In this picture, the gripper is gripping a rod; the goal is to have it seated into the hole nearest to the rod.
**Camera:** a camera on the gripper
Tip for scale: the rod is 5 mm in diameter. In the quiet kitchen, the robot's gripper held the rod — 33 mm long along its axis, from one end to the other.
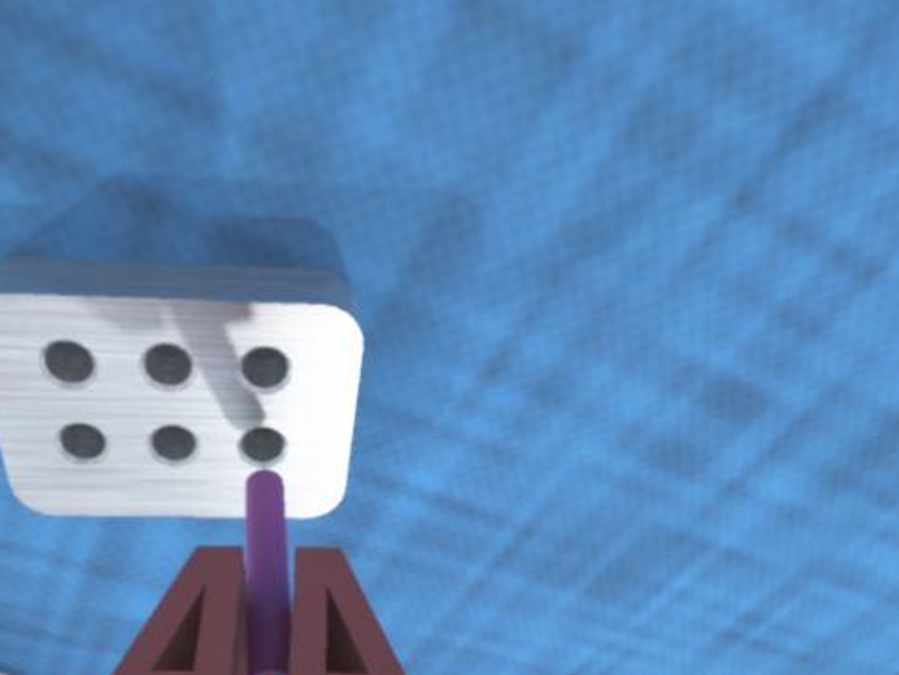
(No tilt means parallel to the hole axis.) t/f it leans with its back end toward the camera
true
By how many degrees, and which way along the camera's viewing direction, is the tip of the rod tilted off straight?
2.3° away from the camera
